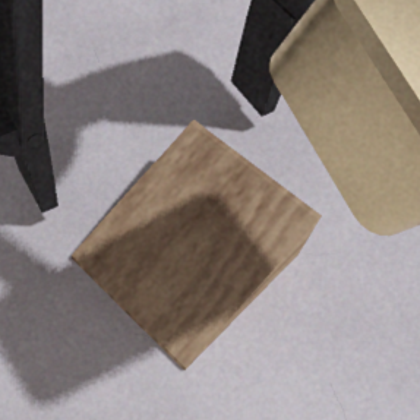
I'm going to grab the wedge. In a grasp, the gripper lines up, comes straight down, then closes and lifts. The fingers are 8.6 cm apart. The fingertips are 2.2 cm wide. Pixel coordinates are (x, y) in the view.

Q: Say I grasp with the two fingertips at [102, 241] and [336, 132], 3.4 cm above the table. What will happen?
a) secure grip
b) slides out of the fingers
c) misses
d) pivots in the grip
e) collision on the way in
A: c
